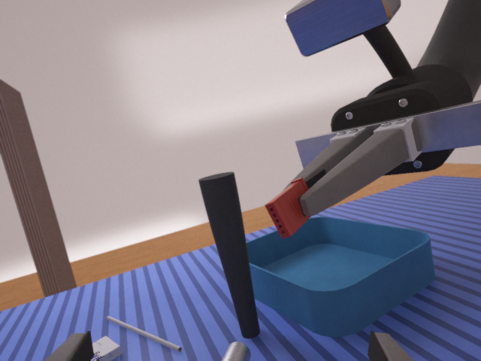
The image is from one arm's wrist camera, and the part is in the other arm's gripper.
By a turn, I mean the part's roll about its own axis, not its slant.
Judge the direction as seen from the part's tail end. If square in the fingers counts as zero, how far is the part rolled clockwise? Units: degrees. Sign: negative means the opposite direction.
11
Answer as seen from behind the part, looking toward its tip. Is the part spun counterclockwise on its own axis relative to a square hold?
No
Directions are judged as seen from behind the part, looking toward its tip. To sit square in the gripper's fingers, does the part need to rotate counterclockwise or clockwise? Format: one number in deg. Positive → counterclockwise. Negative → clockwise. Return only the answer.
11
